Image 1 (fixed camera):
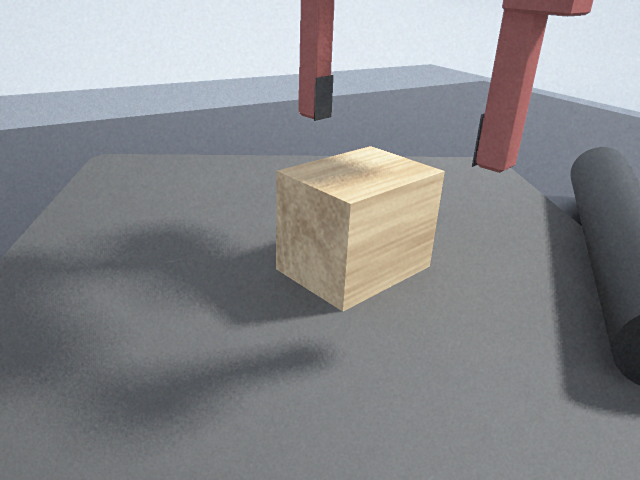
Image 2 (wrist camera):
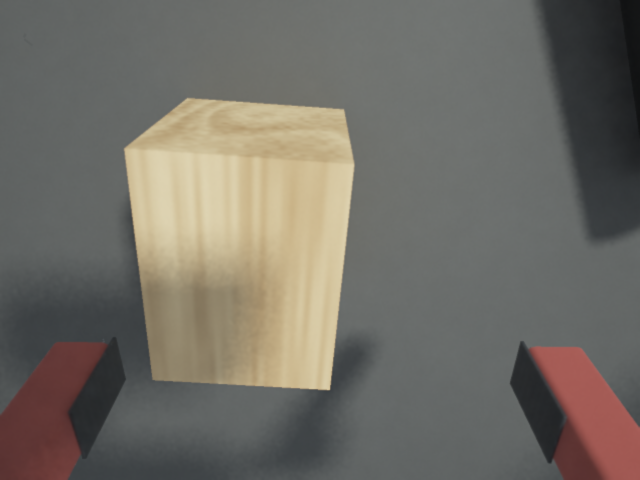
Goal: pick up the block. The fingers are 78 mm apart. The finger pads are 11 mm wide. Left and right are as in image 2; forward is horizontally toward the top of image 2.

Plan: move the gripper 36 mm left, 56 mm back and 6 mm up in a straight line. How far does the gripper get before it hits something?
All the way
